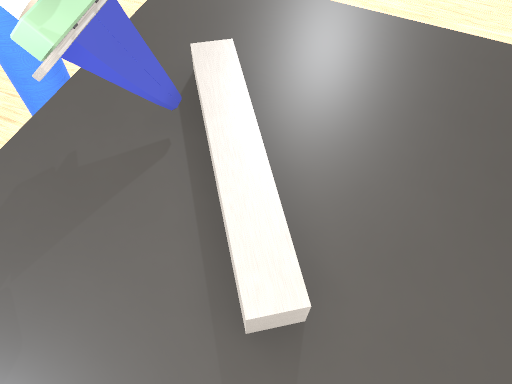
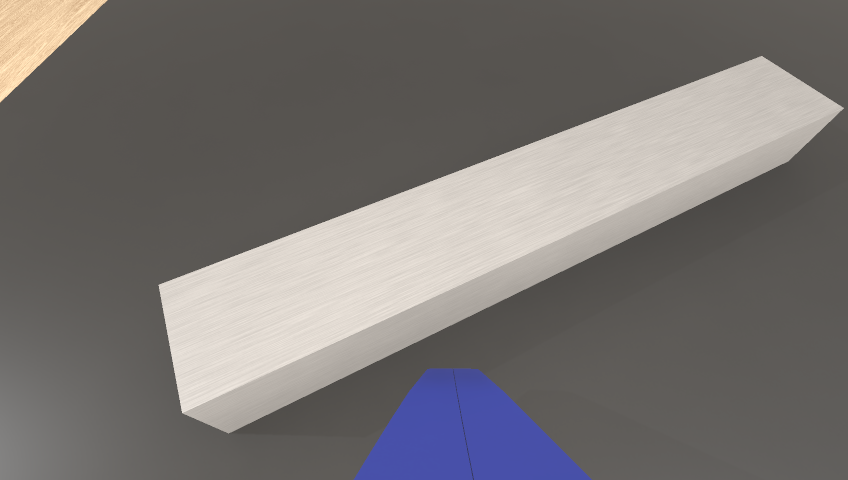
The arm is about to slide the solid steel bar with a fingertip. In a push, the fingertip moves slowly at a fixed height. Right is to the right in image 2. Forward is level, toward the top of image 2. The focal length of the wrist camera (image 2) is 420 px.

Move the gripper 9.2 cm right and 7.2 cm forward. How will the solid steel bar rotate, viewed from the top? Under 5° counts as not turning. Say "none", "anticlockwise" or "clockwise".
none

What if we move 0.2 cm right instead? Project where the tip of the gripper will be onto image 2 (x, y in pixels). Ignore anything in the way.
[458, 375]

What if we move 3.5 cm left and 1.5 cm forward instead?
[339, 326]
